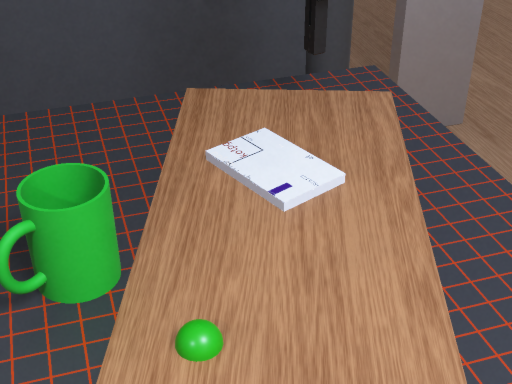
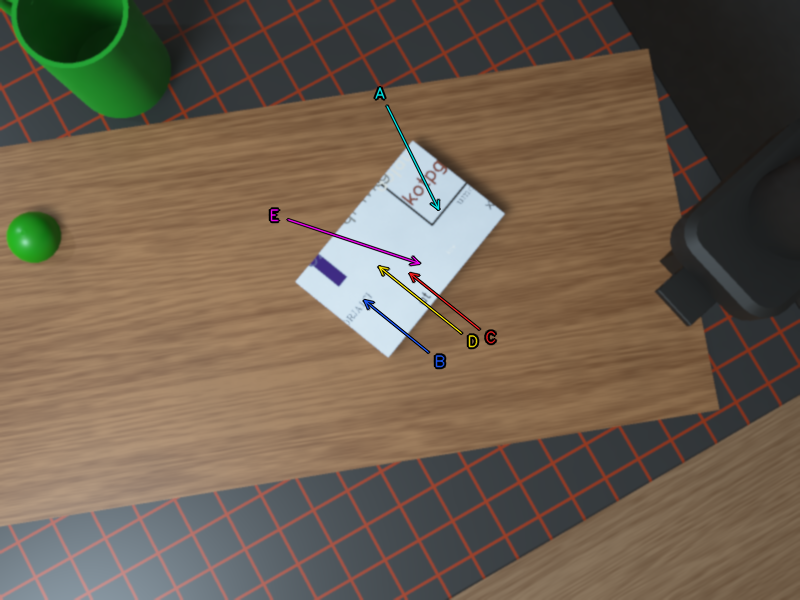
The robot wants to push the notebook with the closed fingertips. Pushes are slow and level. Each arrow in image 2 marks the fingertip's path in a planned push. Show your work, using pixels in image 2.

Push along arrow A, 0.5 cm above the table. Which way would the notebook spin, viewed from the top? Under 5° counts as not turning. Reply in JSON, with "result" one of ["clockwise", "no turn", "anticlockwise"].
Center of mass: (400, 248)
Path: (387, 106) to (438, 209)
Looking along the push, its line passes 3.6 cm left of the center of mass.
Pushing on the left turns it clockwise.
Answer: {"result": "clockwise"}
